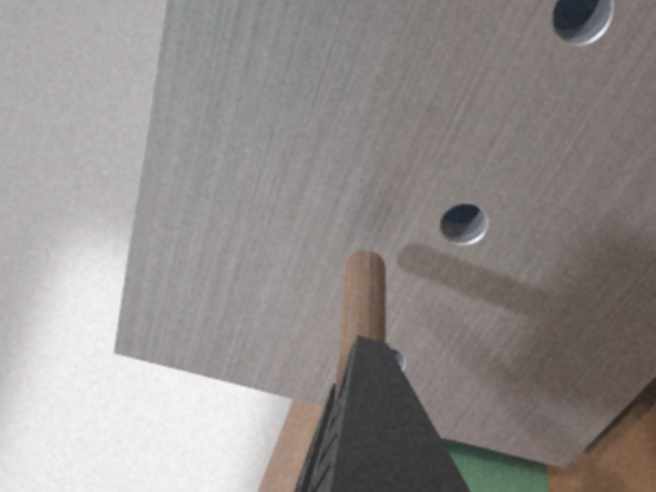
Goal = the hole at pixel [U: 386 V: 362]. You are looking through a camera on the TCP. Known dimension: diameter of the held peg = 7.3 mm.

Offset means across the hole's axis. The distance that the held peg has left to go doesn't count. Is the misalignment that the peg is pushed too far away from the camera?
No
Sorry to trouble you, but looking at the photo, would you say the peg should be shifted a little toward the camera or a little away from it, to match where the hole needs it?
away
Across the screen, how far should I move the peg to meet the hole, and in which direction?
4 mm to the right
